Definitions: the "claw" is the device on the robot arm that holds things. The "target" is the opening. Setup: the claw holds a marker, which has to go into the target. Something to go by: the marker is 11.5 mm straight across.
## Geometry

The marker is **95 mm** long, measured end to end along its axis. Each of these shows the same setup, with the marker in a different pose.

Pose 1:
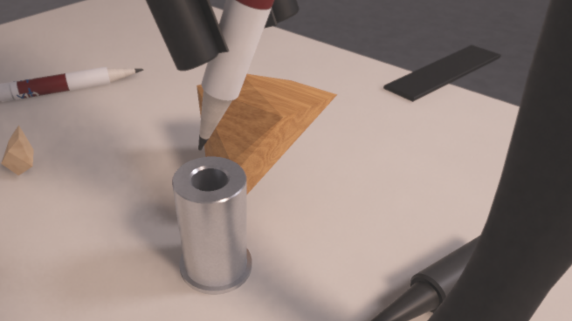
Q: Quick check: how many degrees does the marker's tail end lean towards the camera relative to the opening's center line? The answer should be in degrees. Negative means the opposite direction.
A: 6
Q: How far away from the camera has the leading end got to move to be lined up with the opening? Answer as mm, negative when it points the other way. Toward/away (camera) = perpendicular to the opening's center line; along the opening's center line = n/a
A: -4
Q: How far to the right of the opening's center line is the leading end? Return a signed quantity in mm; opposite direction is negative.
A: -2
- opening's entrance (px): [209, 177]
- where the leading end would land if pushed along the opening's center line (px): [201, 171]
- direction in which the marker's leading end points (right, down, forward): [-0.29, 0.66, 0.69]
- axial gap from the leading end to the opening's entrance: 9 mm

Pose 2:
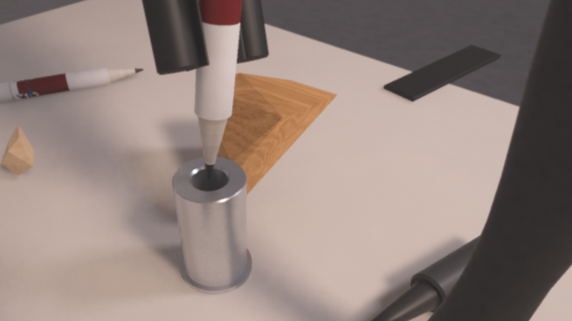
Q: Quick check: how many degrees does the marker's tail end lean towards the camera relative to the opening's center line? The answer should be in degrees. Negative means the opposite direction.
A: -5
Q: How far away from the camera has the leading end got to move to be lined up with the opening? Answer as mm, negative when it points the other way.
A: 0
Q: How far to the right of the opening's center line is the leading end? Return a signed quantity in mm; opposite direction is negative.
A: 0
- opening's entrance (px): [209, 177]
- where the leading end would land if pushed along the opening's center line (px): [208, 177]
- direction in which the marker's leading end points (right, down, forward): [-0.08, 0.80, 0.59]
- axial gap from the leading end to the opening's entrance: 0 mm

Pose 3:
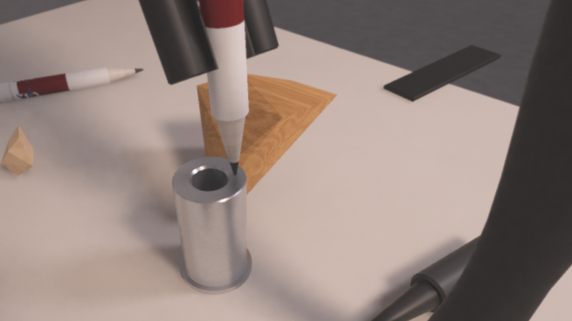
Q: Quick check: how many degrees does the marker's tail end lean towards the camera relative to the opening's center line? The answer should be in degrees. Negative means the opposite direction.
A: -2
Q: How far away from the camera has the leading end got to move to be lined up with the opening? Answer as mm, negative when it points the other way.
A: -1
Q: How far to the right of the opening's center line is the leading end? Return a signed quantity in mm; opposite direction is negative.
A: 9
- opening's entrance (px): [209, 177]
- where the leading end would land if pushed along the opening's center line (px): [235, 174]
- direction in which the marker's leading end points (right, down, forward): [0.08, 0.76, 0.65]
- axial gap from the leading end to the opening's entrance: 0 mm

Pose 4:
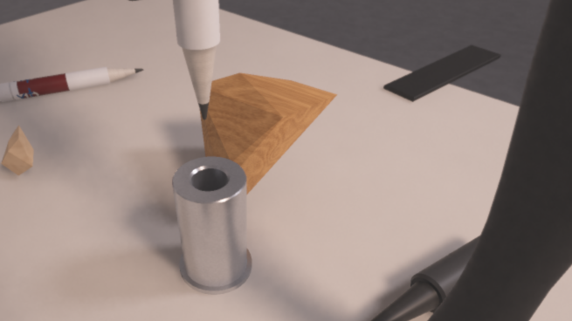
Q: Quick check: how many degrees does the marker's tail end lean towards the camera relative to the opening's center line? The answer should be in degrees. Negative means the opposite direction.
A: 0
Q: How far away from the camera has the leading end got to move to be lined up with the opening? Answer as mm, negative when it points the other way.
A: 0
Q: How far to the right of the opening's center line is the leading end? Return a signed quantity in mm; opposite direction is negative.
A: 0
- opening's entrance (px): [209, 177]
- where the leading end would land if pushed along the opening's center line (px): [209, 177]
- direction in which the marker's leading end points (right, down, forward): [0.04, 0.74, 0.67]
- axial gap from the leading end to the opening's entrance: 23 mm

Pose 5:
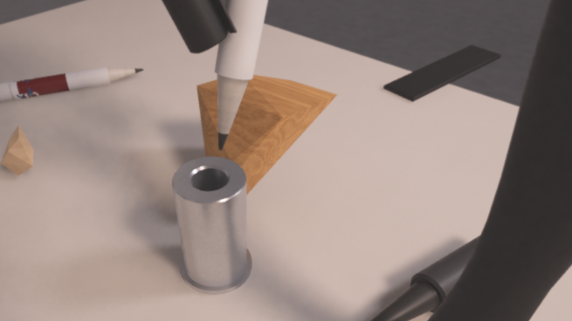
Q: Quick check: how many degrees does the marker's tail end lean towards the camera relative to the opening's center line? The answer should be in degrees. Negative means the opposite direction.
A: -14
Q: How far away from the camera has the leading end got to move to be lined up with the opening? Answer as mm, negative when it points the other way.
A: 1
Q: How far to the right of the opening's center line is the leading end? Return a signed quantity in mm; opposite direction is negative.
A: 4
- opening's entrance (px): [209, 177]
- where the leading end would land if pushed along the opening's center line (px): [221, 178]
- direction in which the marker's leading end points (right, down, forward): [-0.17, 0.88, 0.45]
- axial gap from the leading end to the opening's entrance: 12 mm

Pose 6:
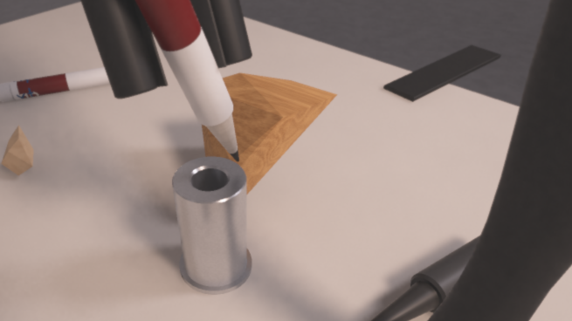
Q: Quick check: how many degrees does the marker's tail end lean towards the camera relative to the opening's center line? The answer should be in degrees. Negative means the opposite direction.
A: 13
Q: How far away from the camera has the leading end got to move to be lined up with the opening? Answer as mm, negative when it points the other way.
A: -4
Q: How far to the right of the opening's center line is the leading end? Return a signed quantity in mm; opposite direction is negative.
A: 10
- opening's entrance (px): [209, 177]
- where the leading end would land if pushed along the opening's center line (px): [238, 168]
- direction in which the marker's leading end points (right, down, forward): [0.31, 0.54, 0.78]
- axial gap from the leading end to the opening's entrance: 3 mm

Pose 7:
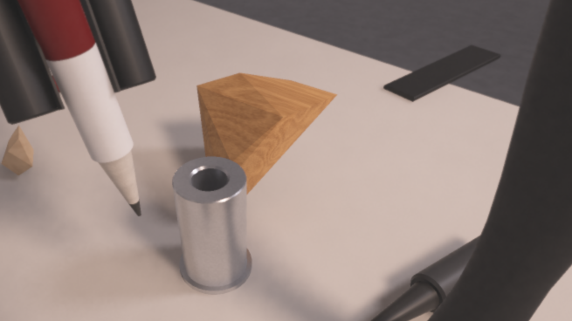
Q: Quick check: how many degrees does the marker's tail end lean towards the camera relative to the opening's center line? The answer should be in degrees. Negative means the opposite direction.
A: -2
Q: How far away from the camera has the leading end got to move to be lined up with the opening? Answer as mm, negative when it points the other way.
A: 18
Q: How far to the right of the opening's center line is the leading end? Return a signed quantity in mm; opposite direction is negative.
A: -23
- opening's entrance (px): [209, 177]
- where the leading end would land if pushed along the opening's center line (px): [141, 225]
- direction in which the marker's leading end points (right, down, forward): [0.18, 0.74, 0.65]
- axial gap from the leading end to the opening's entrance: 4 mm
